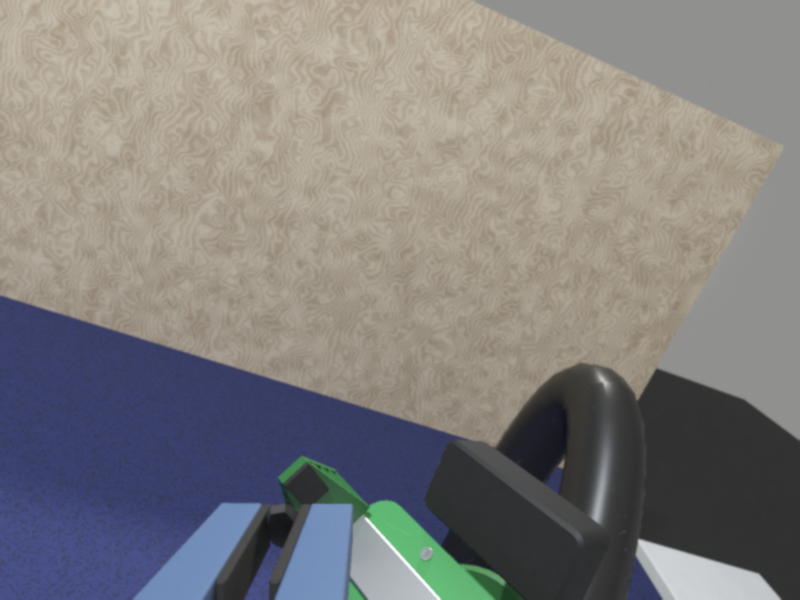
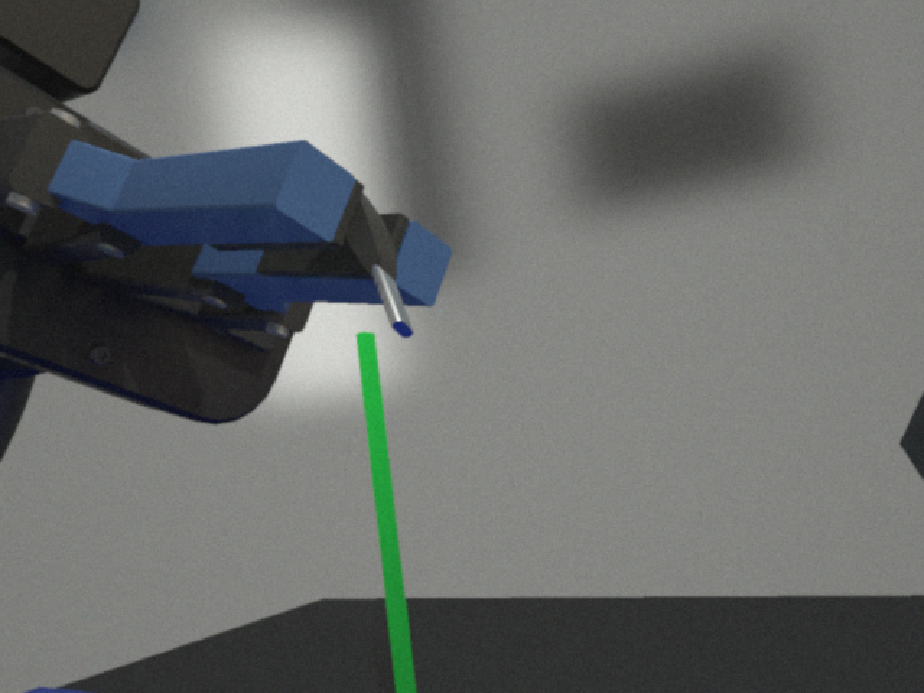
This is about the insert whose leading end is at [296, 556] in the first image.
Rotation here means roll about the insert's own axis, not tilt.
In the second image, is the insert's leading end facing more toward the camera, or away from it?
toward
